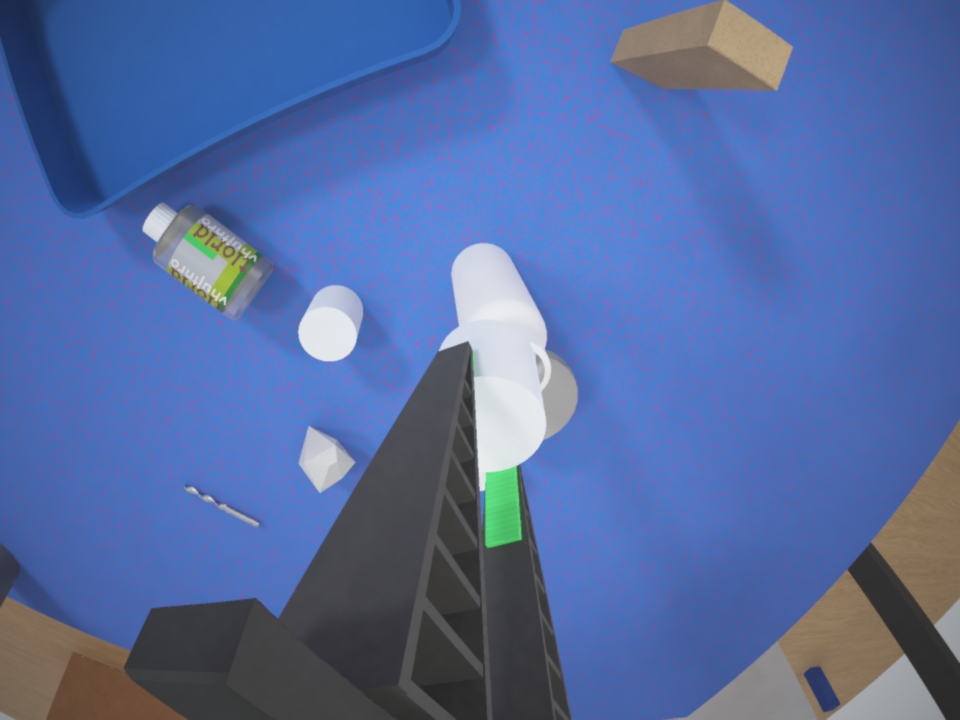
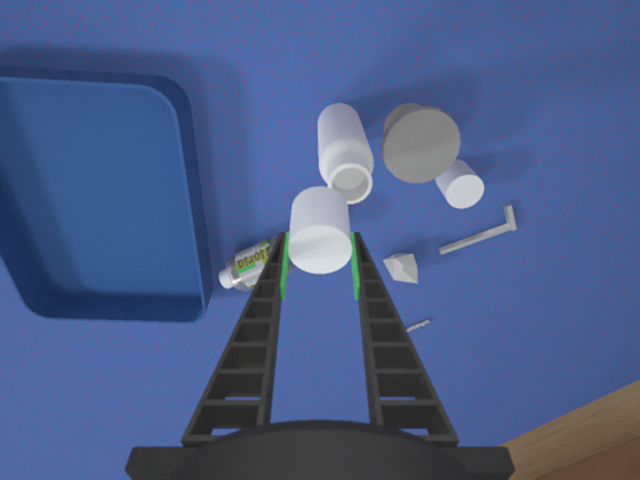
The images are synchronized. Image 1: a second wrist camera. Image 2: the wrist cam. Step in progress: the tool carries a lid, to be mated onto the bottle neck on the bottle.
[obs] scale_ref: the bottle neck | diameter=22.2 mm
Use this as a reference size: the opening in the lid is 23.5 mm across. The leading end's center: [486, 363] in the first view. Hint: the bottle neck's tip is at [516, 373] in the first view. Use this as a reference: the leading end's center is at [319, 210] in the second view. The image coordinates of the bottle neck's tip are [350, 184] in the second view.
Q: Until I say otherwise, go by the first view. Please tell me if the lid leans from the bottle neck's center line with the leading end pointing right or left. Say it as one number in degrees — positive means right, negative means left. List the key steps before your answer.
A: Leading end at [486, 363]
20 mm back along its center line: [486, 404]
If it were straight, that would be at [495, 402]
The difference has a component of 9.0 px left
At about 4.2 px/mm, that's 9.0 / 4.2 = 2.1 mm
Its tail end leans asin(2.1 / 20) = 6° that way, so its leading end points right
=> 6
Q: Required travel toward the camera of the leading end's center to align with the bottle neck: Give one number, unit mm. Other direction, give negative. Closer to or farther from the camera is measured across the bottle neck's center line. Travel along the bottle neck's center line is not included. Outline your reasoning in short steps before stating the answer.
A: The first view: leading end at [486, 363], bottle neck at [516, 373]
The second view: leading end at [319, 210], bottle neck at [350, 184]
Let g be the gap along the axis, d the offset away from the first view's camera, and s the offset to the right in the first view
s ≈ -7.5 mm
In the first view it looks -5.2 mm out along the axis: 0.51 g + 0.86 d + 0.04 s = -5.2
In the second view it looks -16.2 mm across the axis (right is positive): 0.95 d + 0.31 s = -16.2
Solving: g = 15.0 mm, d = -14.6 mm
=> -14.6
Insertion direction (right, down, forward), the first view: [-0.10, -0.46, 0.88]
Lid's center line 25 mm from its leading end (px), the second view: [319, 244]
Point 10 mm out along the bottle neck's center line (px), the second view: [351, 193]
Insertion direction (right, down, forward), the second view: [-0.02, -0.55, 0.84]
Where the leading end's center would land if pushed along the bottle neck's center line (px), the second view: [319, 195]
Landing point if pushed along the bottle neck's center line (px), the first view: [480, 339]
